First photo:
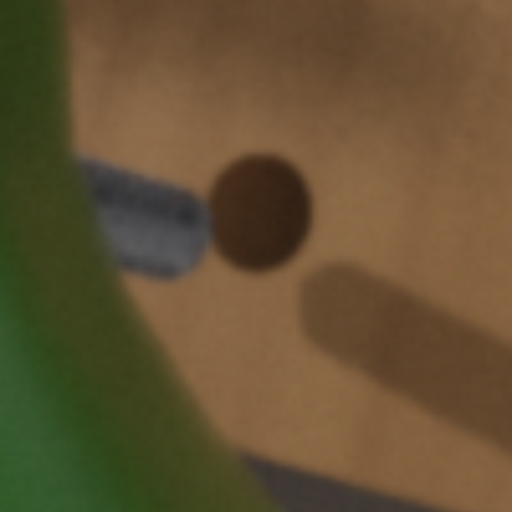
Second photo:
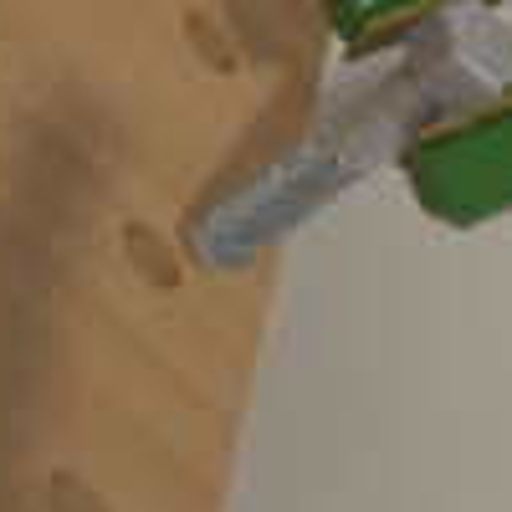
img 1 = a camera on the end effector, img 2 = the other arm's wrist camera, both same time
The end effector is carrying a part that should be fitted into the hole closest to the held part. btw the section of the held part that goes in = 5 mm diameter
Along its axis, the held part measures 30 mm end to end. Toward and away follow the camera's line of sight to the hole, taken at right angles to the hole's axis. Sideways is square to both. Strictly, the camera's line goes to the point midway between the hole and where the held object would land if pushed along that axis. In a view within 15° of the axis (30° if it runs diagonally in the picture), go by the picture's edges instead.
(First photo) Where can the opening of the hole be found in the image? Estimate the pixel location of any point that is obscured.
(258, 212)
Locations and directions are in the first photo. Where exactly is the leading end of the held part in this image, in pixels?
(172, 234)
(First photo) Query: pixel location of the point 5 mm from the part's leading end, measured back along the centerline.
(117, 218)
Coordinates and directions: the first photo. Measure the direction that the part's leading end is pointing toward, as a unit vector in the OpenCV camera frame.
[0.60, 0.22, 0.77]
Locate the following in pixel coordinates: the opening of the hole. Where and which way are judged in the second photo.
(151, 255)
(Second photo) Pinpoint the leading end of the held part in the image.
(215, 247)
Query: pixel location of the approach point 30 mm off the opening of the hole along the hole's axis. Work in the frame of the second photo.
(434, 48)
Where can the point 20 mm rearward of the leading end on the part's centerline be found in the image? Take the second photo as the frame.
(393, 112)
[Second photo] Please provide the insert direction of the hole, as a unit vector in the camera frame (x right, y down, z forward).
[-0.76, 0.50, 0.42]
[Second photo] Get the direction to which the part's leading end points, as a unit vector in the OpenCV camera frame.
[-0.72, 0.49, 0.50]
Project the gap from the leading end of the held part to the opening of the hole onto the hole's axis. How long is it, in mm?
5 mm
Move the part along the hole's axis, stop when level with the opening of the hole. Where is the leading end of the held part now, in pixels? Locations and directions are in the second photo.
(166, 283)
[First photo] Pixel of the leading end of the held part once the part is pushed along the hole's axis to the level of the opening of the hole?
(223, 243)
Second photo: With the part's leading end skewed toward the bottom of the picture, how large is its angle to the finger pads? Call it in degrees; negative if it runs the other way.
3.7
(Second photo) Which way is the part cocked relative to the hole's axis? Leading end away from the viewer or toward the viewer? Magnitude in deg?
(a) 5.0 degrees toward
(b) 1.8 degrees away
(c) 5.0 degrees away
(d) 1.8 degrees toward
c
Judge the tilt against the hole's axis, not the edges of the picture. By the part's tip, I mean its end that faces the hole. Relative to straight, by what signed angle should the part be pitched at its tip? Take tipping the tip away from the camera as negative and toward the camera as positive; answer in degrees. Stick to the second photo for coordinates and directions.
+5.0°
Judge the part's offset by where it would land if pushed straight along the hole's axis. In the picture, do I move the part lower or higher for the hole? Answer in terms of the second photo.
Move it higher in the picture.
